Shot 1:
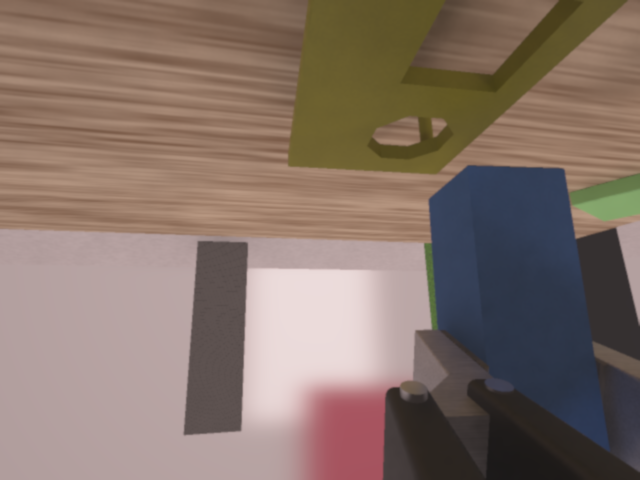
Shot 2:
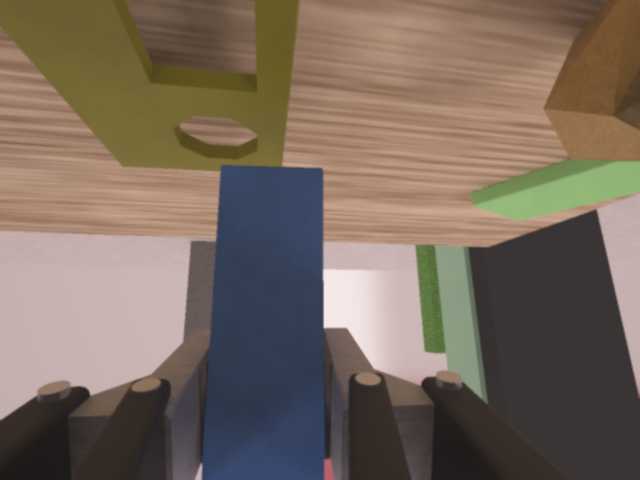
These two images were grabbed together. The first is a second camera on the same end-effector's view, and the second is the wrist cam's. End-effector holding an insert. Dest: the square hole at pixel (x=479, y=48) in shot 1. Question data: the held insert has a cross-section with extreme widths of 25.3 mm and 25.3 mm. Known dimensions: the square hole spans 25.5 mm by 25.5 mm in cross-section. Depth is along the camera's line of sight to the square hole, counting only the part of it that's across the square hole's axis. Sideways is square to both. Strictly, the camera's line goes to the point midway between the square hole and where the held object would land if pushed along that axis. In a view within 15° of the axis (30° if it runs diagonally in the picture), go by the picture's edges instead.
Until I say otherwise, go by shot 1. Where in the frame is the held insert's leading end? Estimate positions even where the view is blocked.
(488, 184)
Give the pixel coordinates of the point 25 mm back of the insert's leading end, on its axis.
(498, 271)
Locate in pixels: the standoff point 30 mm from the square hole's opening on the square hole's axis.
(499, 178)
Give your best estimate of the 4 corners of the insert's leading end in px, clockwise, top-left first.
(430, 197), (468, 164), (560, 167), (504, 198)
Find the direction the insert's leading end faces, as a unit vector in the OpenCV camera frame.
[0.00, -0.98, 0.21]
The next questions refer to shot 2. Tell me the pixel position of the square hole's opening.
(195, 48)
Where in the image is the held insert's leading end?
(275, 184)
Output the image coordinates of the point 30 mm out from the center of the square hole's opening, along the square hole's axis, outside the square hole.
(183, 178)
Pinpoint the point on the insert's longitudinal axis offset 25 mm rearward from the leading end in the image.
(272, 271)
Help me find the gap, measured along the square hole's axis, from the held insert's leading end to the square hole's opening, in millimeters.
18.4
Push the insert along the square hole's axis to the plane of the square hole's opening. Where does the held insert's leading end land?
(276, 126)
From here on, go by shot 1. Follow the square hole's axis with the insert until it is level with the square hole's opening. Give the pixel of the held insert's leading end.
(479, 126)
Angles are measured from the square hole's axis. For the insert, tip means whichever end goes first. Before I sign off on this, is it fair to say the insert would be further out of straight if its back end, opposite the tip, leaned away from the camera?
Yes
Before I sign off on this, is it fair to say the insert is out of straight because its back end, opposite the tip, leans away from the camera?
Yes
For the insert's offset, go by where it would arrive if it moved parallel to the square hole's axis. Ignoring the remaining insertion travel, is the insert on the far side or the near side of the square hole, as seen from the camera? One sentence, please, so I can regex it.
It is on the far side.
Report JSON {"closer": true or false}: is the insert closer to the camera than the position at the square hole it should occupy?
{"closer": false}
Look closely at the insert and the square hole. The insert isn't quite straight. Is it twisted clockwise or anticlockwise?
anticlockwise
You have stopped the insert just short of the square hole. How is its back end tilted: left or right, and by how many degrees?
Left, 2°
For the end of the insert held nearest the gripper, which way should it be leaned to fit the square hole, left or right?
right
